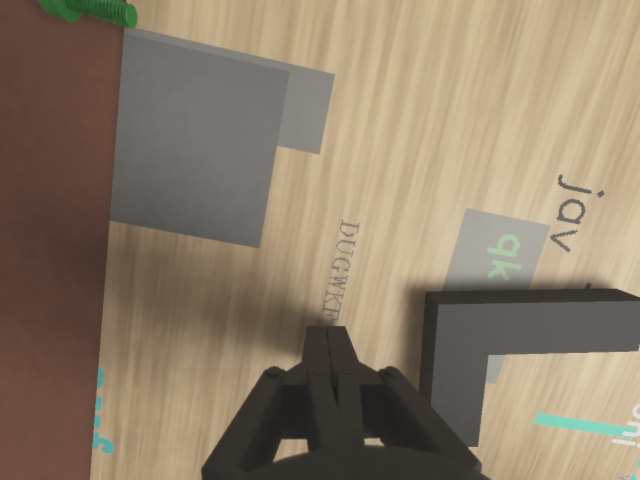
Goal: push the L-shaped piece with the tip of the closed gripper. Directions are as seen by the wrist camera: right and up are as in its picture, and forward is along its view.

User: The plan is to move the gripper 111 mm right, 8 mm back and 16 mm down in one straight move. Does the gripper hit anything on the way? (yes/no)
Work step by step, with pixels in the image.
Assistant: Path of the gripper's tip: [325, 347] to [576, 389]
Height above the table: 5 mm to 21 mm
After 39 mm, a finger hits the L-shaped piece at [435, 347].
Answer: yes
